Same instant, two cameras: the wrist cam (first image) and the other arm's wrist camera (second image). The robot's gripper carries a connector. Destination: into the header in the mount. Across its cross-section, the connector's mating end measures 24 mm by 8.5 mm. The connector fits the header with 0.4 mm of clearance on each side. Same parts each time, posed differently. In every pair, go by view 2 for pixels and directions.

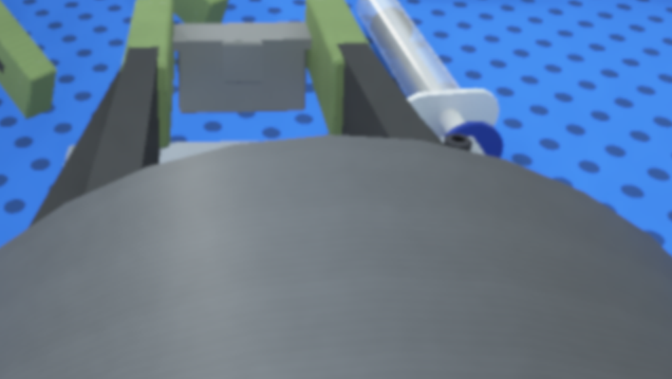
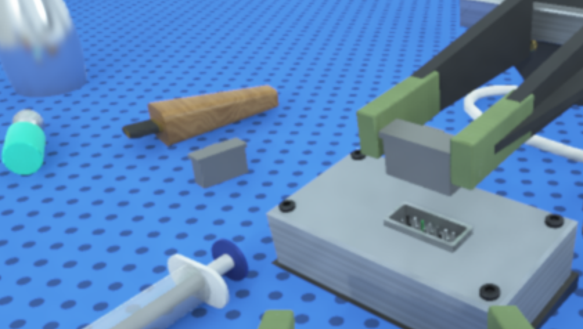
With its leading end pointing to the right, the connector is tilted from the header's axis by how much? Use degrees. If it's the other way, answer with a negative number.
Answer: 0
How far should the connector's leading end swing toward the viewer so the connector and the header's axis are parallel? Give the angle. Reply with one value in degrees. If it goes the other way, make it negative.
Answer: 0
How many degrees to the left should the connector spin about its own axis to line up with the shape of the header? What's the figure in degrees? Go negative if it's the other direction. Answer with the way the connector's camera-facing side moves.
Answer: 0
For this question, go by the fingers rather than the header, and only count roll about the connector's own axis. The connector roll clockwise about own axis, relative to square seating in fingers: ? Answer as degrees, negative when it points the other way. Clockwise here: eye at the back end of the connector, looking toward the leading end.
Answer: 0
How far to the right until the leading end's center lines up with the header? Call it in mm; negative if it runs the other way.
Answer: 0.0
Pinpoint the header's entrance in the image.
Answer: (427, 222)
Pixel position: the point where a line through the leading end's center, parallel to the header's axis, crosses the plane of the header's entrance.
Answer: (427, 222)

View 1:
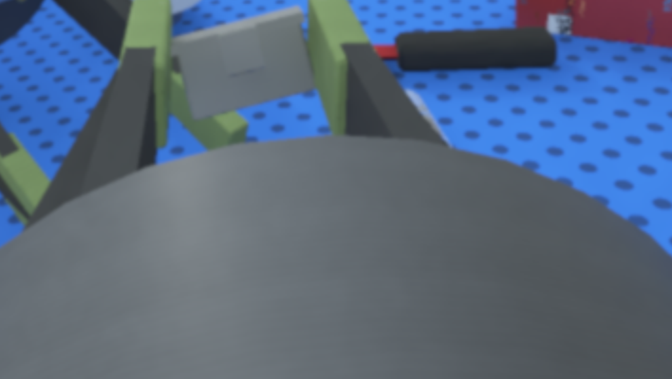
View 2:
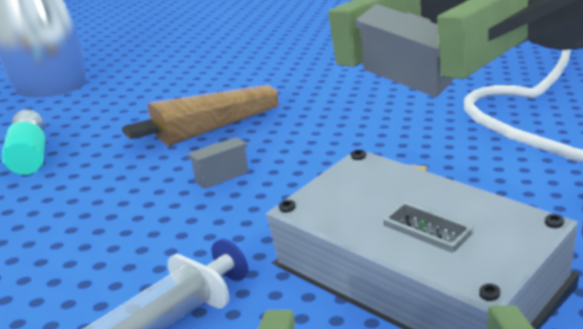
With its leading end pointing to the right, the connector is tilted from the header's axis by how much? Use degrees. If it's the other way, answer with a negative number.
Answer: -3
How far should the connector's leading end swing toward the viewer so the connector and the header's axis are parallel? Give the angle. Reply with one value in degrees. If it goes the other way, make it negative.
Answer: 11
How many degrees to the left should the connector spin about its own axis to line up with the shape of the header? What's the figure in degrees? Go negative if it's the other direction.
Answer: 2
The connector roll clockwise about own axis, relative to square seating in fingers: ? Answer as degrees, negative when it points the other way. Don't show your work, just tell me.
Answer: 1
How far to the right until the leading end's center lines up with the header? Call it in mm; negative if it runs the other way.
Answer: 3.4
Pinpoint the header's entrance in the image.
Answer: (427, 222)
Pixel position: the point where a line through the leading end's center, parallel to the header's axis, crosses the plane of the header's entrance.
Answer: (416, 221)

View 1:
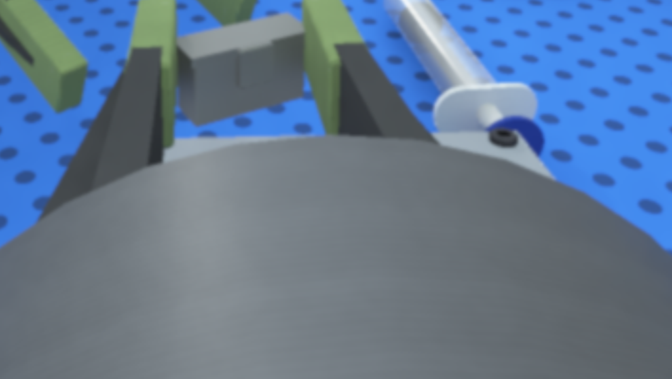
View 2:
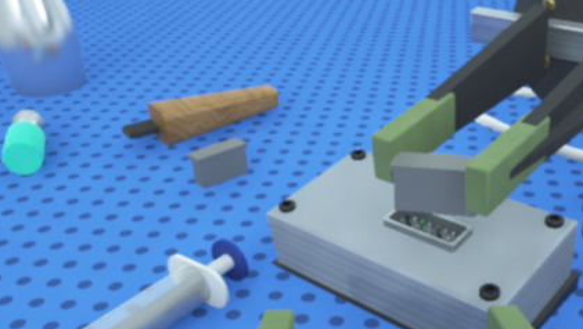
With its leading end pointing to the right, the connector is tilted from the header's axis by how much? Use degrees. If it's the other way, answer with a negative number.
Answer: -3
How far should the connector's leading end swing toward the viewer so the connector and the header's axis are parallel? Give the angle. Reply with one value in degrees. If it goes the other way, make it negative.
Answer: -5
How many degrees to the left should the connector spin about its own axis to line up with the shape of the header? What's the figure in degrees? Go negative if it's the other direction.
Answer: 25
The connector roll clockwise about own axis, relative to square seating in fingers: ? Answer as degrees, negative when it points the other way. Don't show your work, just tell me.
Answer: -25
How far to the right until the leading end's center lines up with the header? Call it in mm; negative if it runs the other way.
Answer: -3.2
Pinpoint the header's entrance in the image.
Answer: (427, 222)
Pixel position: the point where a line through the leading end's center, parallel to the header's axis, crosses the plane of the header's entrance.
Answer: (437, 240)

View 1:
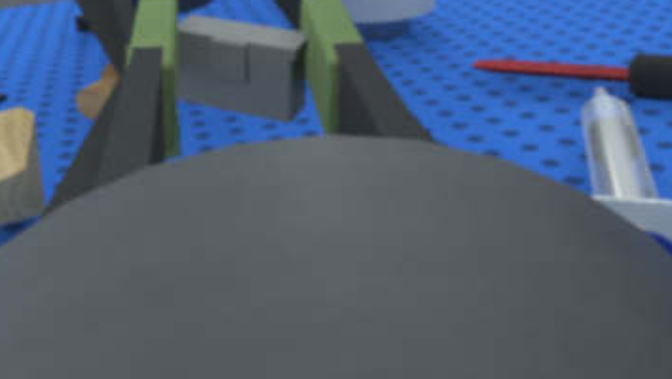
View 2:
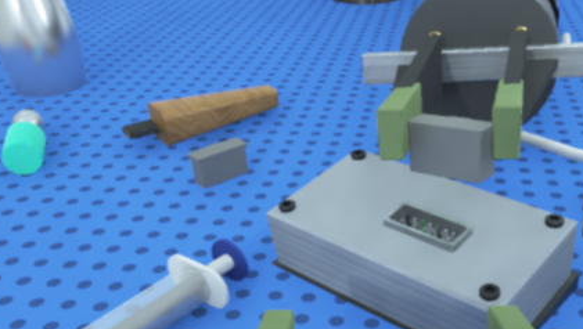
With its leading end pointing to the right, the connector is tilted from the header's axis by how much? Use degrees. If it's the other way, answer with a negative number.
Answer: 0
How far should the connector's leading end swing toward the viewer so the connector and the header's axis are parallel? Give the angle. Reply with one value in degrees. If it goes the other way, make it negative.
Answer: -13
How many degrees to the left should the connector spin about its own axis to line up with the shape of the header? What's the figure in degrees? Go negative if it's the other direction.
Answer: 0
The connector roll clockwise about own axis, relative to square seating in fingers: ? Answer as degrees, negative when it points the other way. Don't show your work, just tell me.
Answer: 28
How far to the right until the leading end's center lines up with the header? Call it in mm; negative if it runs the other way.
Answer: -7.7
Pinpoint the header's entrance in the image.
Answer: (427, 222)
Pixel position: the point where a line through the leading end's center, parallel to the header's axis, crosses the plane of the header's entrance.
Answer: (451, 233)
